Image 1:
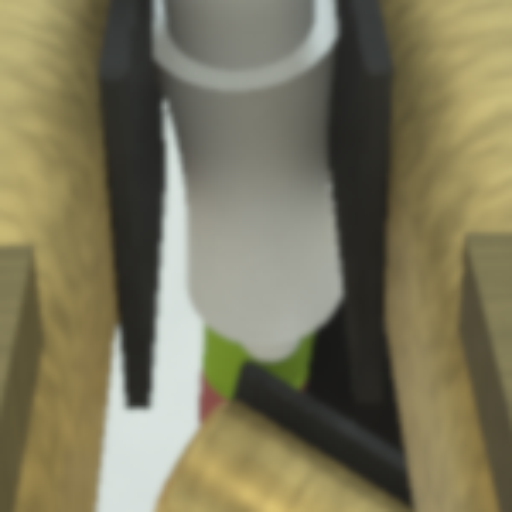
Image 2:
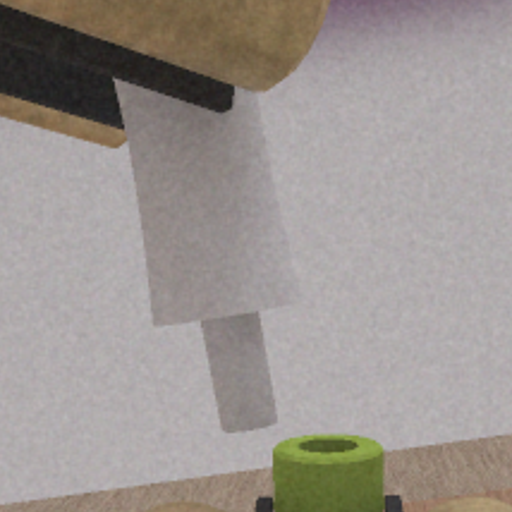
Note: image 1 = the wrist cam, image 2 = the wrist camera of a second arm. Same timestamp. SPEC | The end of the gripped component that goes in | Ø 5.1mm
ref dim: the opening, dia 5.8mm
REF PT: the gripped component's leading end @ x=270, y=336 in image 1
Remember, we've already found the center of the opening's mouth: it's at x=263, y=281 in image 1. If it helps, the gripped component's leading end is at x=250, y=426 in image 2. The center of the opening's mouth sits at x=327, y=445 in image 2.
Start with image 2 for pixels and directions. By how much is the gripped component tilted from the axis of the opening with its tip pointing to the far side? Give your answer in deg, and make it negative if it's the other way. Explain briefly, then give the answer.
If it were straight, the gripped component would be seen about 78° from end-on
It's seen about 82° from end-on
Its rear end leans 82 - 78 = 4° to the far side, so its tip points to the near side
=> -4
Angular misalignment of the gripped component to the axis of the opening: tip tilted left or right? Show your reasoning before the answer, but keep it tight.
Tip at x=250, y=426
20 mm back along its center line: x=205, y=184
If it were straight, that would be at x=238, y=180
The difference has a component of 34.2 px left
At about 12.33 px/mm, that's 34.2 / 12.33 = 2.8 mm
Its rear end leans asin(2.8 / 20) = 8° that way, so its tip points right
=> Right
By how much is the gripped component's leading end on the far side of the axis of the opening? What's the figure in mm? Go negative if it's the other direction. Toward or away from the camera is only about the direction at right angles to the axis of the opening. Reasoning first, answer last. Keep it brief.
Image 2: tip at x=250, y=426, opening at x=327, y=445
Image 1: tip at x=270, y=336, opening at x=263, y=281
Let g be the gap along the axis, d the offset away from image 2's camera, and s the offset to the right in image 2
s ≈ -7.1 mm
In image 2 it looks 1.8 mm out along the axis: 0.97 g + 0.23 d + 0.01 s = 1.8
In image 1 it looks 1.2 mm across the axis (right is positive): -0.92 d + 0.39 s = 1.2
Solving: g = 3.0 mm, d = -4.3 mm
=> -4.3
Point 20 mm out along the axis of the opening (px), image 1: x=280, y=132
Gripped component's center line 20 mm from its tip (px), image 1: x=258, y=200
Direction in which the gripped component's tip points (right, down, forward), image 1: [0.05, 0.68, 0.73]
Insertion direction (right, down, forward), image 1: [-0.08, 0.75, 0.66]
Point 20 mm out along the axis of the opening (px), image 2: x=323, y=217
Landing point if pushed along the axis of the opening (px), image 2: x=251, y=458
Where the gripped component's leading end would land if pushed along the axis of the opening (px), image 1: x=268, y=355
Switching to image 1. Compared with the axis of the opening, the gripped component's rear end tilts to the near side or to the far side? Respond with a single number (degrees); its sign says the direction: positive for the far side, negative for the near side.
-6
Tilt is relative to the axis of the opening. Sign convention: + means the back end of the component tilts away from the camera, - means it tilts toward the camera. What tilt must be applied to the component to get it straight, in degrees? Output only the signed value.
+6
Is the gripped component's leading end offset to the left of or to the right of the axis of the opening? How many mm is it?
1.2 mm right
